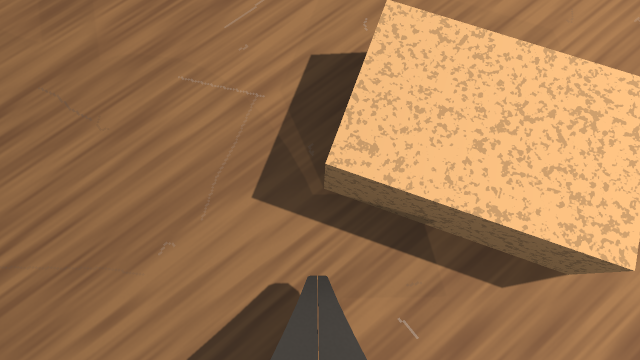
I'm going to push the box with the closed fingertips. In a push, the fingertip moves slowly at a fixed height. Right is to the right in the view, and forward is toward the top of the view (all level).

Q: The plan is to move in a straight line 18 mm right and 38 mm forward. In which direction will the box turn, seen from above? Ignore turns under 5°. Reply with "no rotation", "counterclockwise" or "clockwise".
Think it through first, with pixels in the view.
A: The push goes from [317, 281] to [377, 154].
In the view, it goes mostly up.
The center of mass is at [479, 140]. Projected to the push's height, it's at [476, 143].
The push's line passes left of the center of mass.
Pushing up, left of the center of mass, turns it clockwise.
Answer: clockwise
